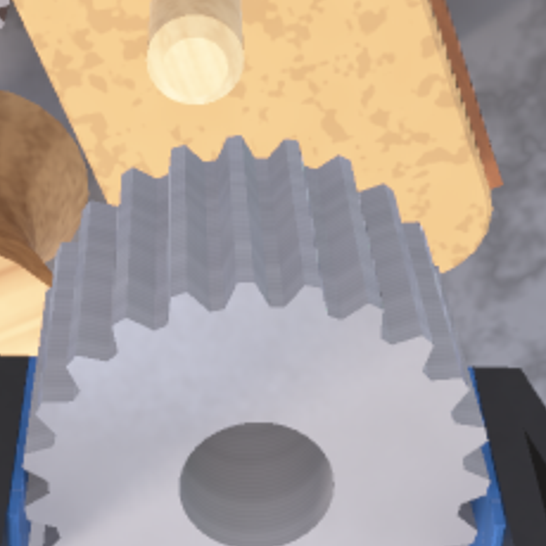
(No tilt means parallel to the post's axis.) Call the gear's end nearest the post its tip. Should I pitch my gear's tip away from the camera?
No.

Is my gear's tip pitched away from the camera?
Yes.

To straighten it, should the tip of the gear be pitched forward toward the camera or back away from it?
The tip should be pitched forward toward the camera.

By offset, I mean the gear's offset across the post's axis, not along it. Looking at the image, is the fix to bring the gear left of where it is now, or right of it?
The fix is to bring it left.

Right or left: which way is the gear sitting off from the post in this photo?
right
